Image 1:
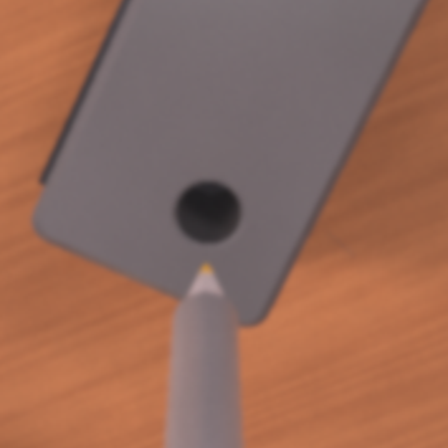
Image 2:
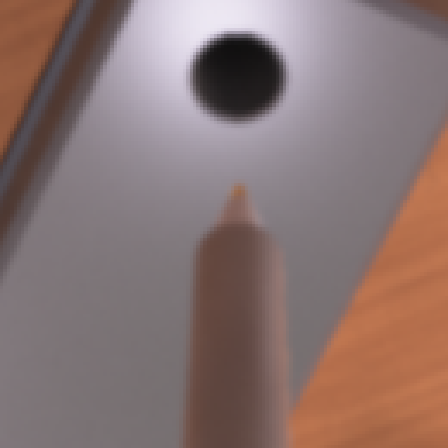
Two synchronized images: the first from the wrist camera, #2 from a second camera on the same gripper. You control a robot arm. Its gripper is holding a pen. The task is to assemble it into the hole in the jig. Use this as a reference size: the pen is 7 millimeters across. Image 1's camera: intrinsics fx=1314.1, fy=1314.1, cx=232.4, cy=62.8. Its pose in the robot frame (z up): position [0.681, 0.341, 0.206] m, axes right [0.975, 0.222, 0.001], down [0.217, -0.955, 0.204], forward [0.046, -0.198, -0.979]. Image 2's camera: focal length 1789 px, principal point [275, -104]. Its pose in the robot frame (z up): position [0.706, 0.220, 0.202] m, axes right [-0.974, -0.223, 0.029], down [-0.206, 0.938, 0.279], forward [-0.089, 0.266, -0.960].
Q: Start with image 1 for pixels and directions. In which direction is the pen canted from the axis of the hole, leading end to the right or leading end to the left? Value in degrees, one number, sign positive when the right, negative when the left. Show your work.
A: Leading end at [206, 267]
30 mm back along its center line: [204, 390]
If it were straight, that would be at [200, 379]
The difference has a component of 4.9 px to the right
At about 10.45 px/mm, that's 4.9 / 10.45 = 0.5 mm
Its back end leans asin(0.5 / 30) = 1° that way, so its leading end points to the left
Final answer: -1

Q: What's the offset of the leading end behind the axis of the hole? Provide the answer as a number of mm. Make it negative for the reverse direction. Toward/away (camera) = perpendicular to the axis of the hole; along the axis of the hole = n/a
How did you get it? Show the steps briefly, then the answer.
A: Image 1: leading end at [206, 267], hole at [208, 214]
Image 2: leading end at [239, 187], hole at [237, 77]
Let g be the gap along the axis, d the offset away from image 1's camera, and s the offset to the right in image 1
s ≈ 0.0 mm
In image 1 it looks 6.2 mm out along the axis: 0.31 g + 0.95 d = 6.2
In image 2 it looks 9.5 mm out along the axis: 0.37 g - 0.93 d - 0.06 s = 9.5
Solving: g = 23.1 mm, d = -1.0 mm
Final answer: -1.0
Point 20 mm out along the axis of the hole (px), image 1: [206, 267]
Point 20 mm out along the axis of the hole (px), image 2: [239, 162]
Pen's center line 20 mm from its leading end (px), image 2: [238, 292]
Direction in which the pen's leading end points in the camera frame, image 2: [-0.01, -0.24, 0.97]
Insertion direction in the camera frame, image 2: [-0.03, -0.28, 0.96]
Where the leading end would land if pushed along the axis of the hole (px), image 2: [237, 86]
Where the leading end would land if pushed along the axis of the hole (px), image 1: [209, 207]
